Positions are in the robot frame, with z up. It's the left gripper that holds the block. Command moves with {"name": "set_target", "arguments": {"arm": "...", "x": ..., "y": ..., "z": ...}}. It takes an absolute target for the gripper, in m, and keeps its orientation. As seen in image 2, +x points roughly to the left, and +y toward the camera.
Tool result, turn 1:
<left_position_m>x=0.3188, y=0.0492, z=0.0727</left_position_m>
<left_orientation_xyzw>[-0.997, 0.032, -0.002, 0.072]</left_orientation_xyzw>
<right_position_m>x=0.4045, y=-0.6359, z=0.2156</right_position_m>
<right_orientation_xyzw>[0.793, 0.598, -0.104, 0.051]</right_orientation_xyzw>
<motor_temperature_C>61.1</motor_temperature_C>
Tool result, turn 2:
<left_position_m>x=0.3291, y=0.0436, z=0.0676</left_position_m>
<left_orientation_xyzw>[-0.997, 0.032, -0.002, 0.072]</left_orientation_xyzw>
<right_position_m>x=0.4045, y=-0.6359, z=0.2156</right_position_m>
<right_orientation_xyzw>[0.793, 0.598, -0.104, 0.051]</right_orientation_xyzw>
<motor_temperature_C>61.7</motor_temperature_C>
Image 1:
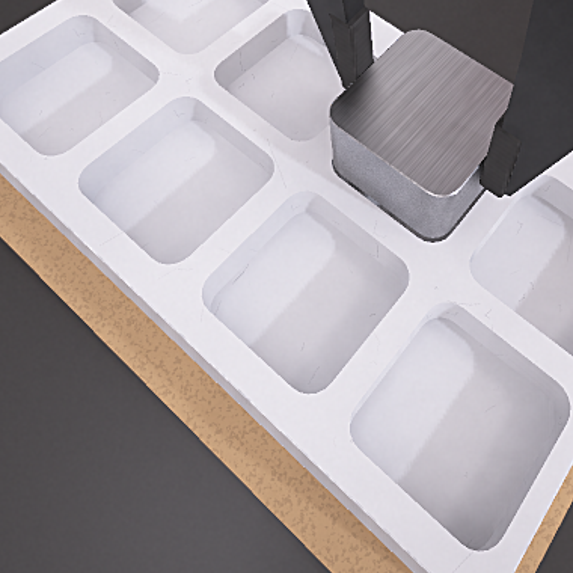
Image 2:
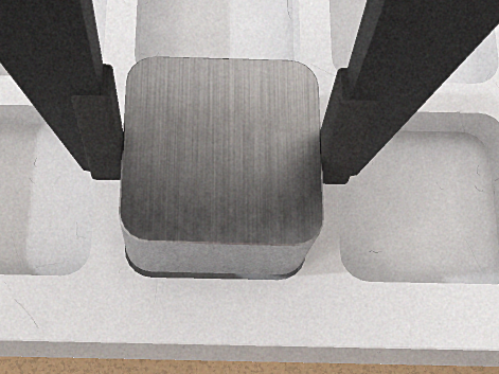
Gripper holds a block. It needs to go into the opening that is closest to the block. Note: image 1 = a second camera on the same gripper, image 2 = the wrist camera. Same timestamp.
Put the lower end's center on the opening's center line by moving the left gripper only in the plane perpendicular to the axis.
{"name": "set_target", "arguments": {"arm": "left", "x": 0.3291, "y": 0.0437, "z": 0.0676}}

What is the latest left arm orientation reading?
[-0.997, 0.032, -0.002, 0.072]

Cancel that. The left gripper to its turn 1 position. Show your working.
Now at x=0.3291, y=0.0436, z=0.0676
Move by x=-0.0103, y=0.0056, z=0.0051
x: 0.3291 - 0.0103 = 0.3188
y: 0.0436 + 0.0056 = 0.0492
z: 0.0676 + 0.0051 = 0.0727
=> {"name": "set_target", "arguments": {"arm": "left", "x": 0.3188, "y": 0.0492, "z": 0.0727}}

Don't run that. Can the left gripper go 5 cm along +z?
{"name": "set_target", "arguments": {"arm": "left", "x": 0.3291, "y": 0.0436, "z": 0.1176}}
